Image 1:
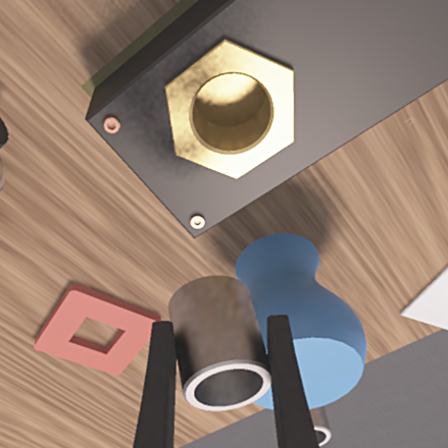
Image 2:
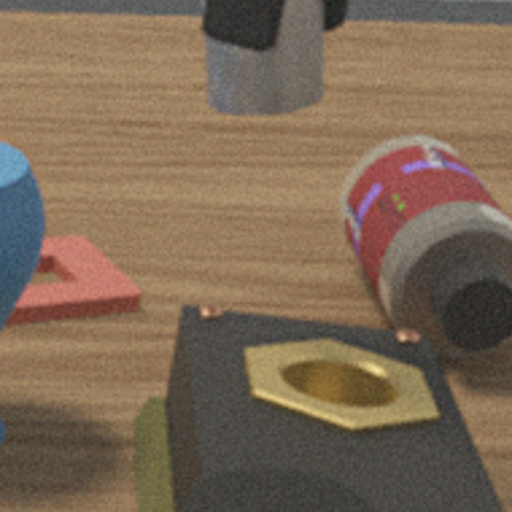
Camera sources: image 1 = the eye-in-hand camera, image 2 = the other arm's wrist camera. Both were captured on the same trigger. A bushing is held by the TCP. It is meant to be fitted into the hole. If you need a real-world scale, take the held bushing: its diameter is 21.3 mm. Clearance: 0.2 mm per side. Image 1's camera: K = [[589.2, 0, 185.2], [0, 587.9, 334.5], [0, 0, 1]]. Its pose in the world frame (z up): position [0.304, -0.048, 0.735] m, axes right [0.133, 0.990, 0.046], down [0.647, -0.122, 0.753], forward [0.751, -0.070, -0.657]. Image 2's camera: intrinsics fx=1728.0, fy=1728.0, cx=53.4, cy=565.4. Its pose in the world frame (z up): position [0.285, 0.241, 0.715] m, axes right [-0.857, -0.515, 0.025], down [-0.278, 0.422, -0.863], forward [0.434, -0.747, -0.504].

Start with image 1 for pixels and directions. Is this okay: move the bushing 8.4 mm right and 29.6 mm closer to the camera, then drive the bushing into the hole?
No. Swing the bushing's rear end 9° left and 10° closer to the camera, pivoting on its leading end. Then make that move, and guide it straight in.
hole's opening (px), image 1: [231, 115]
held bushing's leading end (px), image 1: [209, 303]
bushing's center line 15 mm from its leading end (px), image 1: [220, 350]
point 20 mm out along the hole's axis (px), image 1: [234, 150]
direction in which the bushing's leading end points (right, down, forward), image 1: [-0.15, -0.79, 0.59]
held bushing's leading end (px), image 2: [265, 97]
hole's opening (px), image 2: [340, 379]
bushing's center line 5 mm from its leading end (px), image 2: [264, 70]
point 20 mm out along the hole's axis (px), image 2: [363, 278]
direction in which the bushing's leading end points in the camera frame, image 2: [0.10, 0.84, 0.53]
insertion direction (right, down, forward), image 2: [-0.13, 0.86, 0.50]
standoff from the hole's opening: 43.7 mm
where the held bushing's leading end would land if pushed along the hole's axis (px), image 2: [223, 318]
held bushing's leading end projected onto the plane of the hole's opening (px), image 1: [207, 210]
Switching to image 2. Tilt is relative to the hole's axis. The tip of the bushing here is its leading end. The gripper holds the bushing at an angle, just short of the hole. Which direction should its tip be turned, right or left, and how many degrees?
Left, 12 degrees
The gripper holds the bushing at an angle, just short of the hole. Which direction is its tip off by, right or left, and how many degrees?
Right, 12 degrees
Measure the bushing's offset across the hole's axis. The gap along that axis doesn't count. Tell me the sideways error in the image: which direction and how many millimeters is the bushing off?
Left, 24.0 mm
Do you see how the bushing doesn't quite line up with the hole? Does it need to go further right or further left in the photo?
It needs to go further right.
